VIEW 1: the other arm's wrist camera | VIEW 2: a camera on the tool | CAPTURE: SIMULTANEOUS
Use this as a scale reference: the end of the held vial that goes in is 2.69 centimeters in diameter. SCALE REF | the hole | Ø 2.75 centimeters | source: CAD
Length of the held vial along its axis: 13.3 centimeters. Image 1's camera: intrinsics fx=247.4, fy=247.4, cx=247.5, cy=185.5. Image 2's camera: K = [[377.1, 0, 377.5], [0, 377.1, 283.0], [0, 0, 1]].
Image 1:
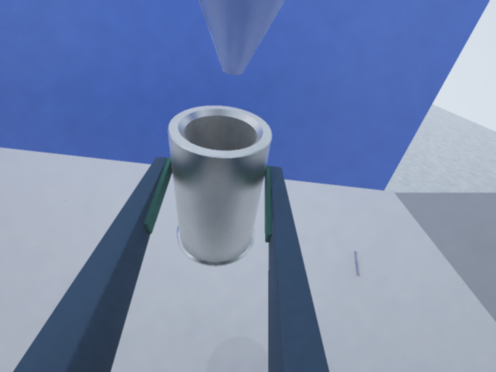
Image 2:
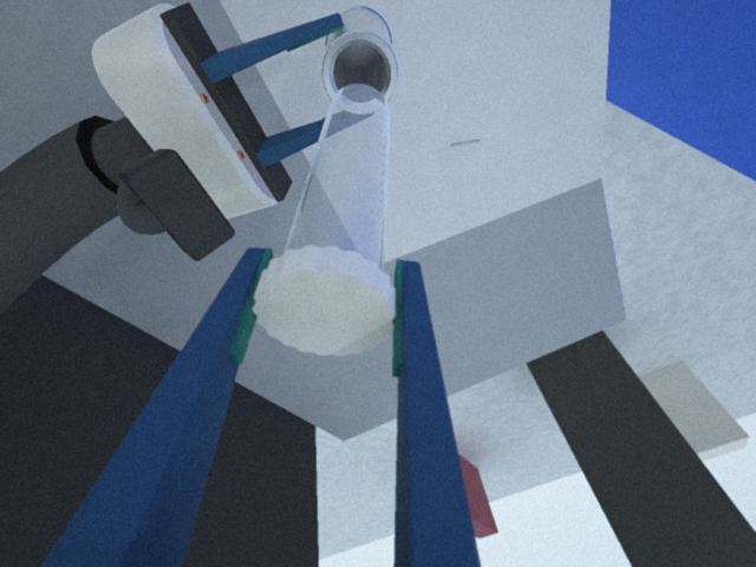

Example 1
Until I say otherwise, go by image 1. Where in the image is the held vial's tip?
(232, 70)

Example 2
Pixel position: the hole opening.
(221, 127)

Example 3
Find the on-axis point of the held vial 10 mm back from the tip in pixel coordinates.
(236, 35)

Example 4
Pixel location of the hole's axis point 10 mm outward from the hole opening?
(222, 101)

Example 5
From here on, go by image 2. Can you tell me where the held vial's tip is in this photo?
(363, 94)

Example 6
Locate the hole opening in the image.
(360, 75)

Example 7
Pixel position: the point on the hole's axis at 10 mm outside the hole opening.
(360, 81)

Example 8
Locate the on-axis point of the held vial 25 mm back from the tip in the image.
(359, 117)

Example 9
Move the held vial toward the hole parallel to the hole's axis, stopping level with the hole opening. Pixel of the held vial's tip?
(362, 81)

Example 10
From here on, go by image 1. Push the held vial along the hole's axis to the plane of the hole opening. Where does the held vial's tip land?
(228, 127)

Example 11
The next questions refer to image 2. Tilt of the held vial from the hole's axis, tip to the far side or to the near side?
near side

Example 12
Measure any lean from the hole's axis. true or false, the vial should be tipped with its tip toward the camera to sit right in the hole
false

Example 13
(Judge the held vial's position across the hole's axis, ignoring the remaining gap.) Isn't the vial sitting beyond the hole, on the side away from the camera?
Yes

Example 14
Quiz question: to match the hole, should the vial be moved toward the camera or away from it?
Toward it
